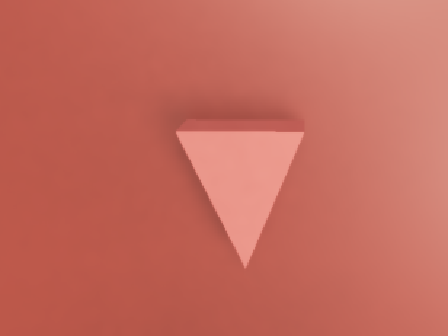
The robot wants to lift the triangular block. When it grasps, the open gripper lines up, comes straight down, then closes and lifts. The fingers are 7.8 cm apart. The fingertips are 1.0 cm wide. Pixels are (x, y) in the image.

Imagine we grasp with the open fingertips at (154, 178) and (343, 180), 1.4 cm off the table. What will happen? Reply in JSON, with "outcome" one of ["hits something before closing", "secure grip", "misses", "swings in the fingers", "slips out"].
{"outcome": "secure grip"}
